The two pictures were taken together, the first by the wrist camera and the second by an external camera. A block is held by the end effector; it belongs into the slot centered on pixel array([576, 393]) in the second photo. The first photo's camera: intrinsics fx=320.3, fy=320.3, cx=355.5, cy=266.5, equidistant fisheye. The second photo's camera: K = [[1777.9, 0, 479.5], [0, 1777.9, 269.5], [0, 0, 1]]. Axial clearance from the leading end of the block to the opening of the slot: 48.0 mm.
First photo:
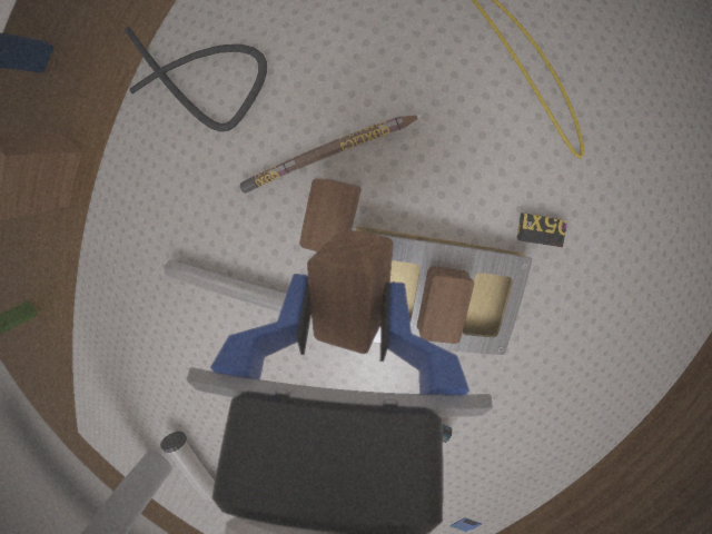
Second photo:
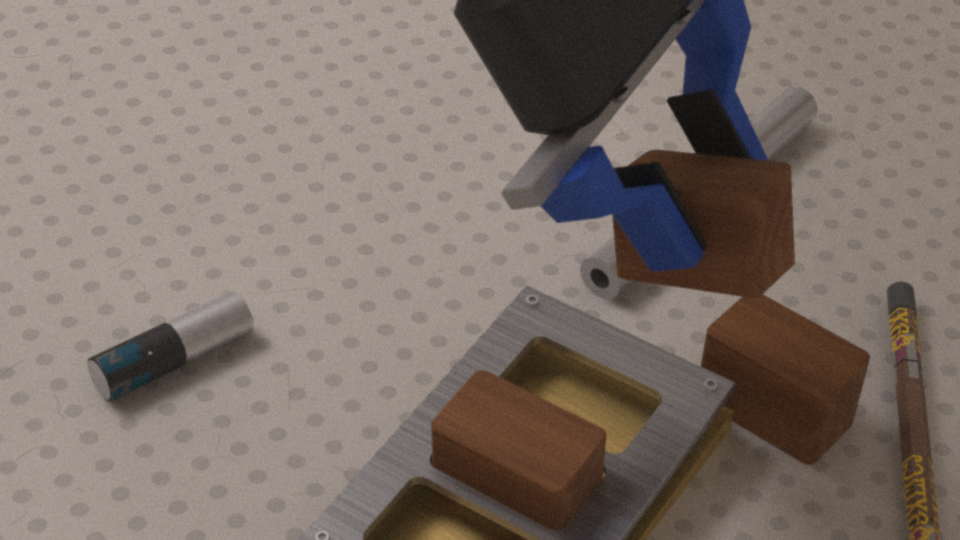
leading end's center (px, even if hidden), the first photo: (363, 273)
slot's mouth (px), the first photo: (394, 295)
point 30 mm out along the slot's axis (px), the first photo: (396, 315)
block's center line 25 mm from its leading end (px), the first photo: (342, 306)
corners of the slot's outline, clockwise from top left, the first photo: (377, 258), (421, 264), (409, 329), (368, 323)
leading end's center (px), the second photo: (705, 270)
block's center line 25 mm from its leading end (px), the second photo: (700, 183)
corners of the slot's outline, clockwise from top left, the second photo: (536, 332), (667, 395), (618, 457), (486, 391)
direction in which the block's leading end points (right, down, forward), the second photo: [0.11, 0.92, 0.39]
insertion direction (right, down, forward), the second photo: [0.00, 0.70, 0.71]
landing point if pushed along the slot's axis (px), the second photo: (690, 387)
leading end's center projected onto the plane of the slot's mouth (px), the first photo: (367, 250)
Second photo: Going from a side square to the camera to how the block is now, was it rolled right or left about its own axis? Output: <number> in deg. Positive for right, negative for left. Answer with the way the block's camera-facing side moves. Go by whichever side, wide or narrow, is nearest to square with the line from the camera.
-27
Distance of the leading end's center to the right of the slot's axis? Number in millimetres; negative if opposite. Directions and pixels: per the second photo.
+32.4
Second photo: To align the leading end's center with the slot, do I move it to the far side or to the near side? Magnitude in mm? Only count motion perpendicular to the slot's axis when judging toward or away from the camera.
near side, 6.5 mm
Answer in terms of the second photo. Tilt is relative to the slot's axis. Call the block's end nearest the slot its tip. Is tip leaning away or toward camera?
toward
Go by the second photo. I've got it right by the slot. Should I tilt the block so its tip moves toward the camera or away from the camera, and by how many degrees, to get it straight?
Tip away from the camera, 22°
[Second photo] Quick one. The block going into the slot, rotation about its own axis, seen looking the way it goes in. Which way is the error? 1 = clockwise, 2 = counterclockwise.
2
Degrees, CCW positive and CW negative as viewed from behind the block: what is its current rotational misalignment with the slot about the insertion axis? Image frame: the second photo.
2°
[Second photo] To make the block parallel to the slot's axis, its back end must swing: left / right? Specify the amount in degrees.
right, 9°
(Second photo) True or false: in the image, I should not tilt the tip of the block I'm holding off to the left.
False
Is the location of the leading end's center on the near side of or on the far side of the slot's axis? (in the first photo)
near side
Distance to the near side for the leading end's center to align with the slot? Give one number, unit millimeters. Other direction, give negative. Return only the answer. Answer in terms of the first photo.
-28.8
